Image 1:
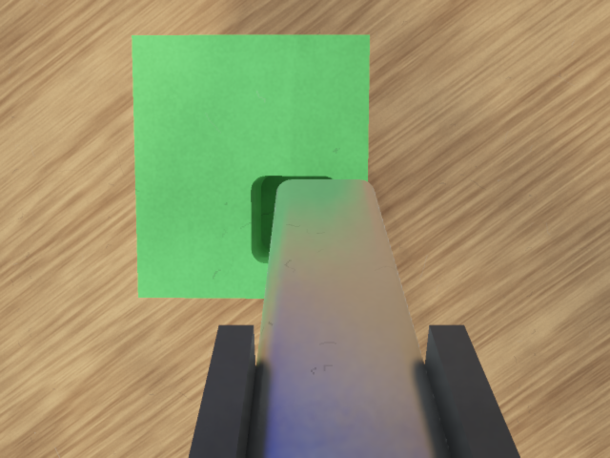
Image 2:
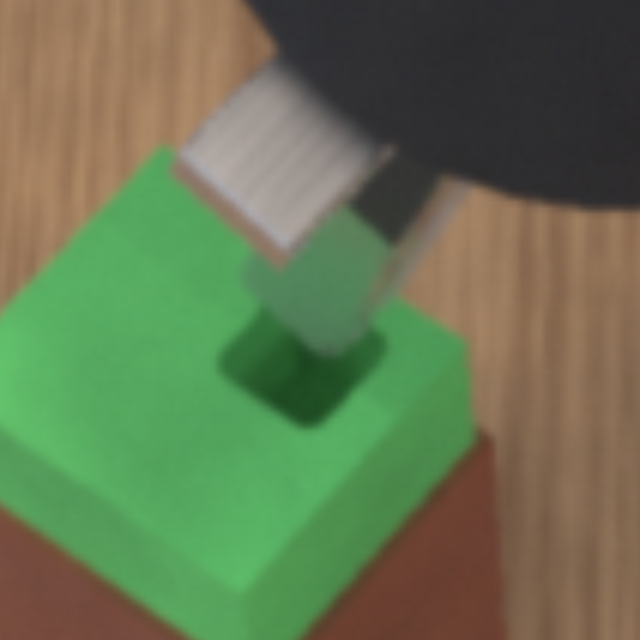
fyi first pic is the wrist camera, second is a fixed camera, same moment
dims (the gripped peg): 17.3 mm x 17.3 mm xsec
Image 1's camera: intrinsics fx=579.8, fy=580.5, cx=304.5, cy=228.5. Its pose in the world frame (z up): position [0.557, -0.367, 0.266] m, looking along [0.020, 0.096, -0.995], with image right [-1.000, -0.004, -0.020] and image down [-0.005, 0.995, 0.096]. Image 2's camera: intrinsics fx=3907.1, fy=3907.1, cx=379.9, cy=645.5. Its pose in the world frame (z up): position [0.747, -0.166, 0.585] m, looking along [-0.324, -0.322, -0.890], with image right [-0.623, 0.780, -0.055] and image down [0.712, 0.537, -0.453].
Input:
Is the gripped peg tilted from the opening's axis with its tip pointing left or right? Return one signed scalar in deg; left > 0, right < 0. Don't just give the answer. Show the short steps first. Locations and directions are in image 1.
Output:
Tip at x=324, y=224
50 mm back along its center line: x=340, y=433
If it were straight, that would be at x=332, y=271
The difference has a component of 9.6 px right
At about 10.22 px/mm, that's 9.6 / 10.22 = 0.9 mm
Its rear end leans asin(0.9 / 50) = 1° that way, so its tip points left
Answer: 1
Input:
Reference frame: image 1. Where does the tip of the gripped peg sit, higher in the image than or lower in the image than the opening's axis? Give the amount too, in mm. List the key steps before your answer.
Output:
Tip at x=324, y=224, opening at x=294, y=220
Gap along the axis ≈ 11.7 mm
Pushed straight in, it lands at x=324, y=219
Its miss has a component of 0.7 px up in the image
Scale that way ≈ 4.99 px/mm
Offset = 0.7 / 4.99 = 0.1 mm
Answer: higher, 0.1 mm
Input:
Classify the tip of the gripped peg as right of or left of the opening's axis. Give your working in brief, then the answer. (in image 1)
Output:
Tip at x=324, y=224, opening at x=294, y=220
Gap along the axis ≈ 11.7 mm
Pushed straight in, it lands at x=324, y=219
Its miss has a component of 29.2 px right
Scale that way ≈ 5.0 px/mm
Offset = 29.2 / 5.0 = 5.8 mm
Answer: right
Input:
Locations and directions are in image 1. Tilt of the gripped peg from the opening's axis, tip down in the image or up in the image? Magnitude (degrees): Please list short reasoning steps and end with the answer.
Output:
Tip at x=324, y=224
50 mm back along its center line: x=340, y=433
If it were straight, that would be at x=332, y=271
The difference has a component of 171.4 px down in the image
At about 9.96 px/mm, that's 171.4 / 9.96 = 17.2 mm
Its rear end leans asin(17.2 / 50) = 20° that way, so its tip points up in the image
Answer: up, 20 degrees
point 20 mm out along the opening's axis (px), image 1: x=290, y=229
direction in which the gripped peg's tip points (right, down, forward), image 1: [0.00, -0.43, 0.90]
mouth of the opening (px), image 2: x=302, y=355
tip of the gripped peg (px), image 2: x=323, y=275
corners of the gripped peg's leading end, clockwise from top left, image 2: x=315, y=186, x=415, y=275, x=331, y=366, x=230, y=276
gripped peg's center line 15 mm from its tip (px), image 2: x=349, y=234
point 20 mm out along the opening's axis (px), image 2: x=290, y=272
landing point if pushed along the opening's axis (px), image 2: x=329, y=323
